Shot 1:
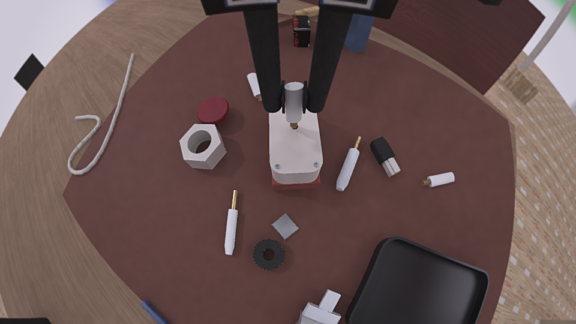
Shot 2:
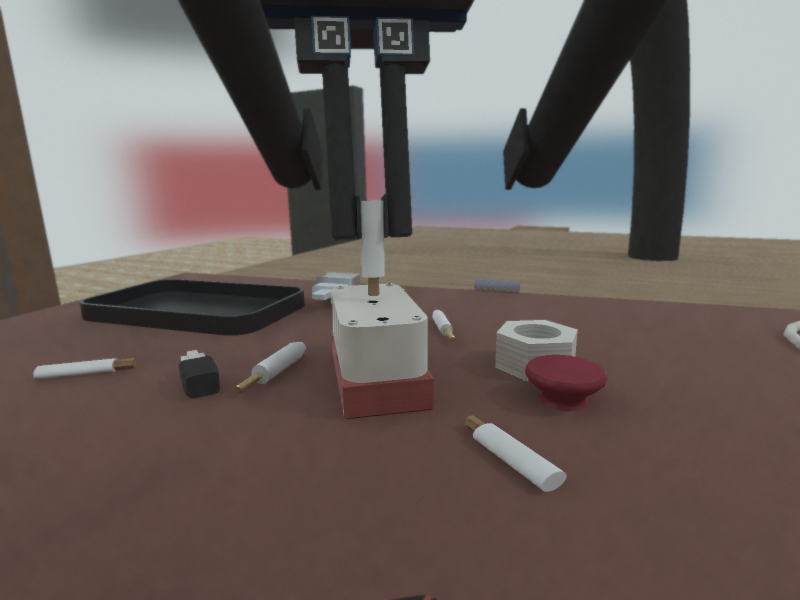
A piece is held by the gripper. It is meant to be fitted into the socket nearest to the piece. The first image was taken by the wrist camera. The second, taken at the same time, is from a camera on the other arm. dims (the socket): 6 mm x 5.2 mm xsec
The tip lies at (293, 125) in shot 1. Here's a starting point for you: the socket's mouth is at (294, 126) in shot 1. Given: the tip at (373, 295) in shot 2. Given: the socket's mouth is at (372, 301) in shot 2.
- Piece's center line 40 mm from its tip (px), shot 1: (293, 92)
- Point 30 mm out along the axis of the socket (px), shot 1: (295, 102)
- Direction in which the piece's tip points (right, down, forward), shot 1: [0.02, 0.36, 0.93]
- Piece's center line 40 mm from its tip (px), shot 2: (372, 213)
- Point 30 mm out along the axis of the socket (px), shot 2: (371, 241)
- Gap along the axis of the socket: 3.0 mm
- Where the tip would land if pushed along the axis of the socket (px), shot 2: (373, 300)
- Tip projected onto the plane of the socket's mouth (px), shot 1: (293, 127)
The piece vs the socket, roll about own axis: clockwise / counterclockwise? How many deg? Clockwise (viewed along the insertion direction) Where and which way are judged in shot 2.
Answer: Can't tell exactly from this view: probably between 19° clockwise and 19° counterclockwise. I'd look again from closer, or from another side.
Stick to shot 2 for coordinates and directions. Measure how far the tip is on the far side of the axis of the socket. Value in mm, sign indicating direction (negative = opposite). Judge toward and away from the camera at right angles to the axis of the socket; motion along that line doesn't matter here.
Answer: +1.5
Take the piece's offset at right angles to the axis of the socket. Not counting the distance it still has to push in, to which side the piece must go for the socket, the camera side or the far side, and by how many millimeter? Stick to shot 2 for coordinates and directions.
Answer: To the camera side, 1.5 mm.
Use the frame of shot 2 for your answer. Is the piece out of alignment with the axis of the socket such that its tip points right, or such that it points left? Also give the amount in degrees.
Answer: 0°
